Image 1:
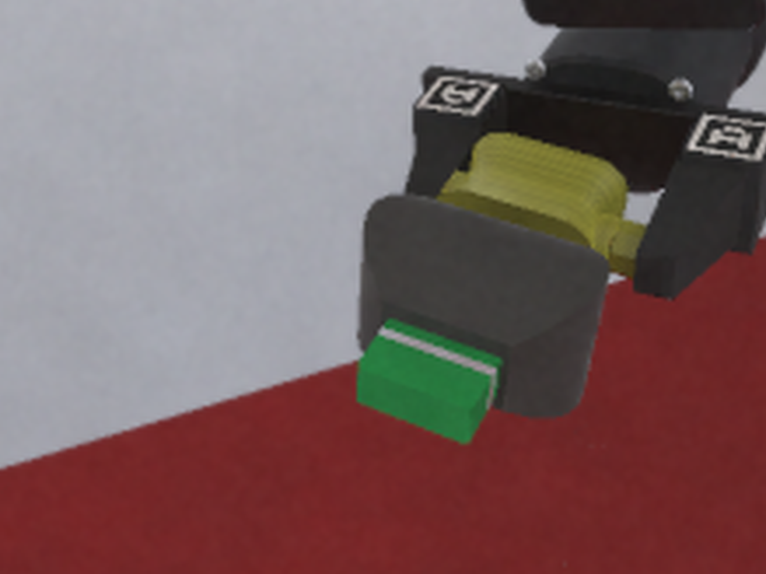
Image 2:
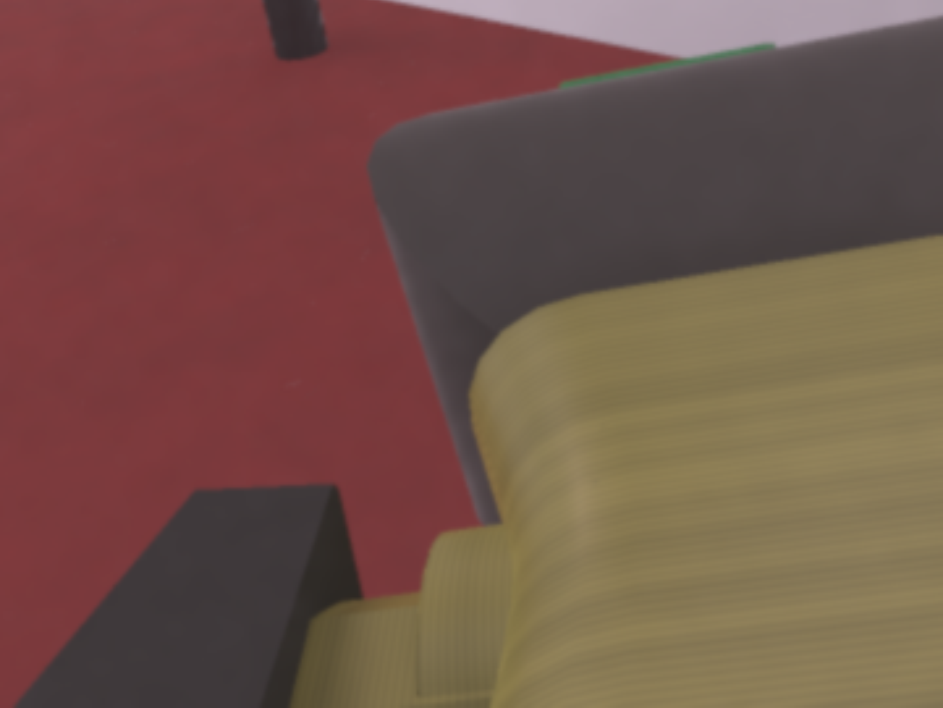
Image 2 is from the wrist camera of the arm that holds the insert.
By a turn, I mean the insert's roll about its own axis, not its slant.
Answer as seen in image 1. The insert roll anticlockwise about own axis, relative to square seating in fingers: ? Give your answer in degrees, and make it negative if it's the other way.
-7
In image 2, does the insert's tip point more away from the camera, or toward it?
away
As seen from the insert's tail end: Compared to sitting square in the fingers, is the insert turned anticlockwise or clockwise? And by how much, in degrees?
7 degrees anticlockwise
